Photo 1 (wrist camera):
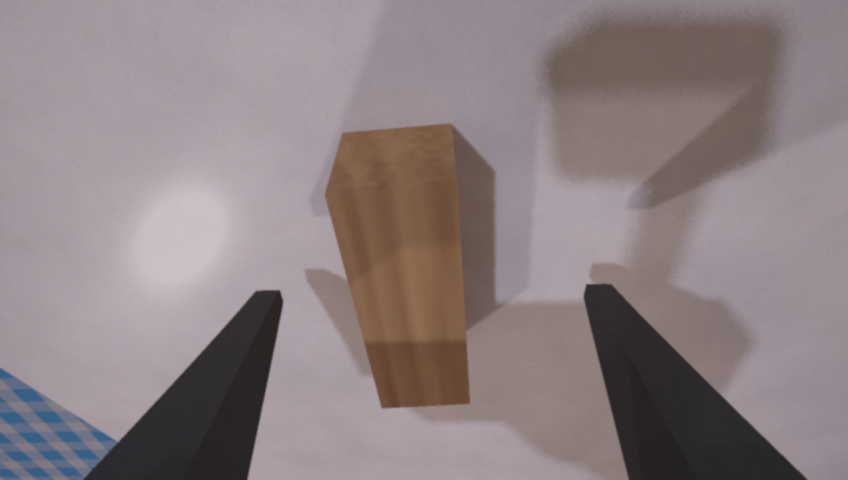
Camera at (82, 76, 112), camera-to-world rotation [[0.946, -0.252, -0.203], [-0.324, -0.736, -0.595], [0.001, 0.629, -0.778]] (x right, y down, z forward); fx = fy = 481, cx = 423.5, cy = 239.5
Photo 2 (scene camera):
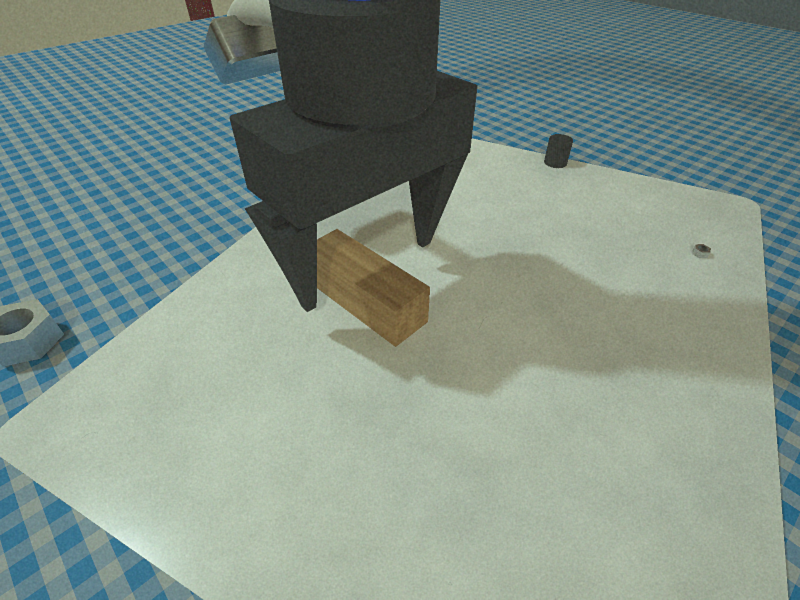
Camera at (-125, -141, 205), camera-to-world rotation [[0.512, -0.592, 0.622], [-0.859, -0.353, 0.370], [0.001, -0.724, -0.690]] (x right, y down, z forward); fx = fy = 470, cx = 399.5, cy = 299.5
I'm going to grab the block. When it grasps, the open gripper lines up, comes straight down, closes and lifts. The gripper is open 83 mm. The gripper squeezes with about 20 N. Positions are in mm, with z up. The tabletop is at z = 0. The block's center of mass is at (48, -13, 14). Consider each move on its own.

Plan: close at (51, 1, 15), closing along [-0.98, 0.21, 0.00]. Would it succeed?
Yes

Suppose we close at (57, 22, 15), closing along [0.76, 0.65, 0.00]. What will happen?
It slips out as the fingers close.

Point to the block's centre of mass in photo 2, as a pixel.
(364, 284)

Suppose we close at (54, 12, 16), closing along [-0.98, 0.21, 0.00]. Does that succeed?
Yes.

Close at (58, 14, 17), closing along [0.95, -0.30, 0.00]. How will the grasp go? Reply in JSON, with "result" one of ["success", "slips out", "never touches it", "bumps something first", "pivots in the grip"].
{"result": "success"}

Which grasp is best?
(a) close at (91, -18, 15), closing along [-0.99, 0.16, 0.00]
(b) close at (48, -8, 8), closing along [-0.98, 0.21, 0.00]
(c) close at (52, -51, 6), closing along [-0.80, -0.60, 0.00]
(b)

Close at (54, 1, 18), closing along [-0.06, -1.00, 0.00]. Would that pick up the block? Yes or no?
No

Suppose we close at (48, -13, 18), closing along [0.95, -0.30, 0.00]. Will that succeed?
Yes

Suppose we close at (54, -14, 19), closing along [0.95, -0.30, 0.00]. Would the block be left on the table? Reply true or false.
false
